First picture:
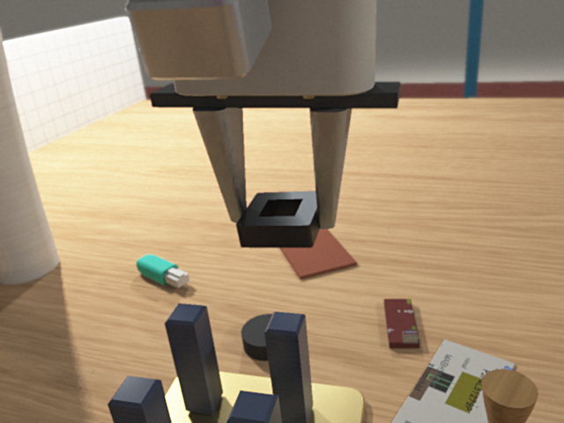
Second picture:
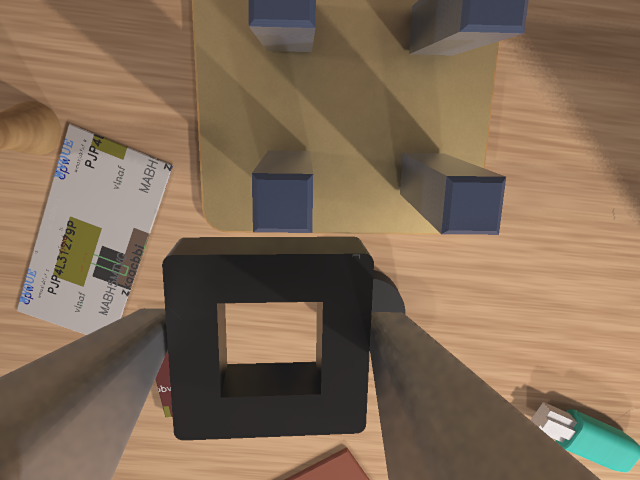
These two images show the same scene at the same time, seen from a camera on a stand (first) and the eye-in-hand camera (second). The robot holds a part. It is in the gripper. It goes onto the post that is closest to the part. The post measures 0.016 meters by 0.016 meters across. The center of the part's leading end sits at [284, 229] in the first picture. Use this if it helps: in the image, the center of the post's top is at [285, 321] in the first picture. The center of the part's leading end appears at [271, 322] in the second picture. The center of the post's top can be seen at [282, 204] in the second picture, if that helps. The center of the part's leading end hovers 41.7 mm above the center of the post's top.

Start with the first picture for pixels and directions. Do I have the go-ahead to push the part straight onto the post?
Not yet. Tilt the part's tail end 3° to the right, pivoting on its leading end. Shift the part 4.3 mm to the left and 12.8 mm toward the viewer. Then slide it straight on.
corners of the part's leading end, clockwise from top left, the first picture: [260, 212], [326, 211], [312, 248], [239, 248]
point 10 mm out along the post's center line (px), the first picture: [283, 303]
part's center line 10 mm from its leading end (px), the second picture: [270, 347]
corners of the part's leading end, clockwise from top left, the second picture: [176, 236], [362, 236], [355, 397], [186, 402]
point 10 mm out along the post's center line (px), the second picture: [280, 213]
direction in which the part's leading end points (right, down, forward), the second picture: [-0.09, -0.26, 0.96]
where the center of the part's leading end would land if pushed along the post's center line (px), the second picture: [281, 253]
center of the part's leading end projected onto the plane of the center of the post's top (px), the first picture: [292, 303]
